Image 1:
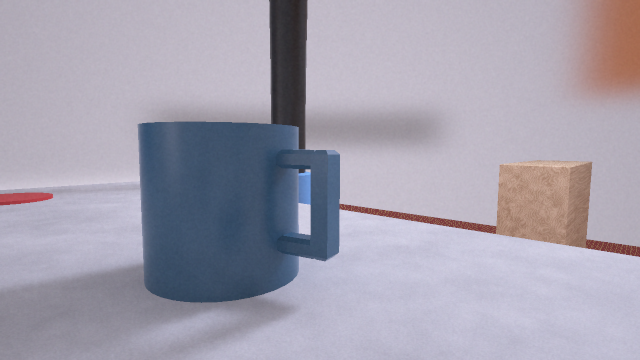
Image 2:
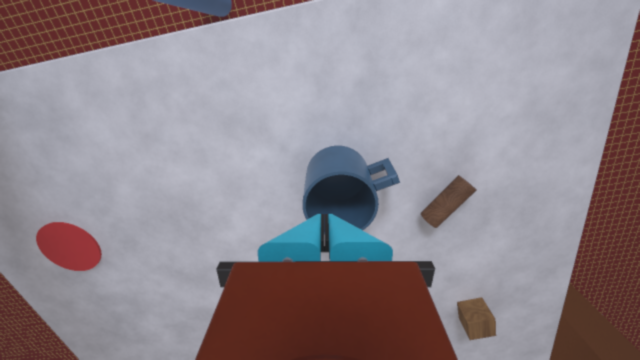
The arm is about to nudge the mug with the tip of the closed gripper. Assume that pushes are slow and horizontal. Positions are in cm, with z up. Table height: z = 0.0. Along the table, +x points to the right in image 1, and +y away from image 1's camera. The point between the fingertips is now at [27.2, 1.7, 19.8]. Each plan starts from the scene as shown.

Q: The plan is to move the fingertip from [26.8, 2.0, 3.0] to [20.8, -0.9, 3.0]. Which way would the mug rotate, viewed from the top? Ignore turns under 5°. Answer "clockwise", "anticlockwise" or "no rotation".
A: anticlockwise

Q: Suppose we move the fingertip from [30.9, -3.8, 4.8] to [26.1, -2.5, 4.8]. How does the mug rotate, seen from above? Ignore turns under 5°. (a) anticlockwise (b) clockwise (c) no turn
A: a
